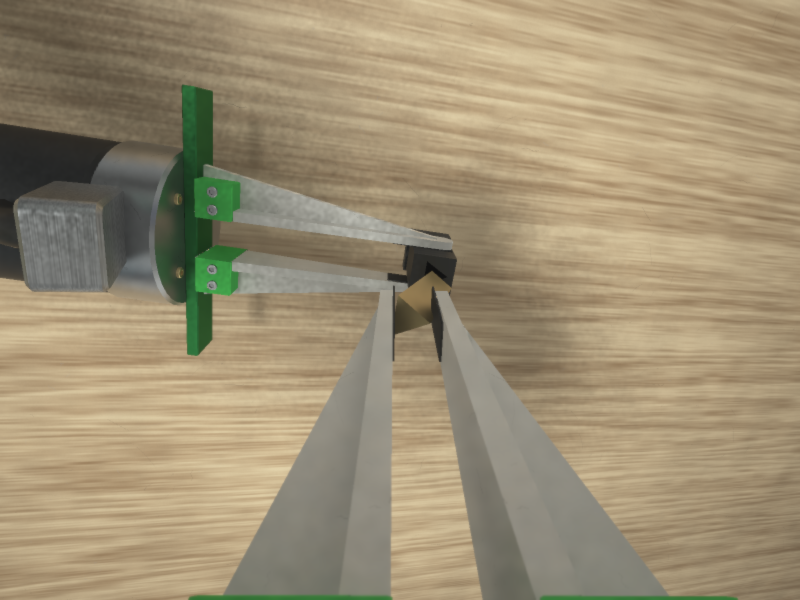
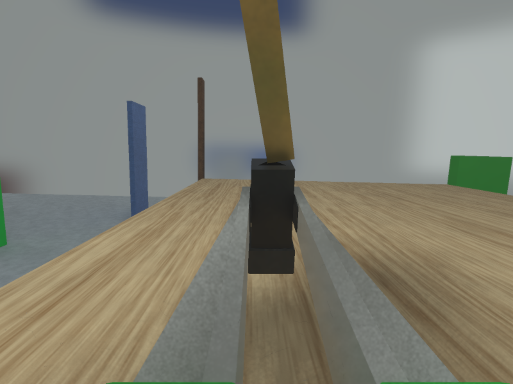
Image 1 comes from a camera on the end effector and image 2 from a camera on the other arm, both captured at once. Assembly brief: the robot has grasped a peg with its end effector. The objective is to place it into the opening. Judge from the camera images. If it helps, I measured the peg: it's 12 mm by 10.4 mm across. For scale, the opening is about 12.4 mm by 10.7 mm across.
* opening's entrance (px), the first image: (432, 274)
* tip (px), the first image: (436, 285)
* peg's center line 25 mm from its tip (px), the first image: (430, 292)
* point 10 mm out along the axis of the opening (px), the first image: (434, 281)
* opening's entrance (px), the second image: (271, 163)
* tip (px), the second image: (280, 157)
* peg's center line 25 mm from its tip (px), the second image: (272, 102)
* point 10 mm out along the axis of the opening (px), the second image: (272, 140)
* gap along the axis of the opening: 2.0 mm
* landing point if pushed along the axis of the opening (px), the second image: (280, 162)
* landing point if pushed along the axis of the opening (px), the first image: (436, 283)

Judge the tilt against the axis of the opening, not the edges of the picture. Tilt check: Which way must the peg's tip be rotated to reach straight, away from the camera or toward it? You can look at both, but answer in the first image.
The tip must be rotated 15° toward the camera.

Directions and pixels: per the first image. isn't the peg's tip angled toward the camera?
no

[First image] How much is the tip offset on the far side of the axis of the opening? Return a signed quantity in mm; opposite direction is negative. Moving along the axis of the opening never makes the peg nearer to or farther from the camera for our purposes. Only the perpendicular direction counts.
4.7

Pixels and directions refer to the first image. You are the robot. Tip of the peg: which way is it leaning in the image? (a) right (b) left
a

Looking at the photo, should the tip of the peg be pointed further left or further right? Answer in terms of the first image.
It should be pointed further left.

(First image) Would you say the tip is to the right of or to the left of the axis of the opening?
right

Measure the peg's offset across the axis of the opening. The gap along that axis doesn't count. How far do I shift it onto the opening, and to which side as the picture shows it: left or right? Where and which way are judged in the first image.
0.7 mm to the left
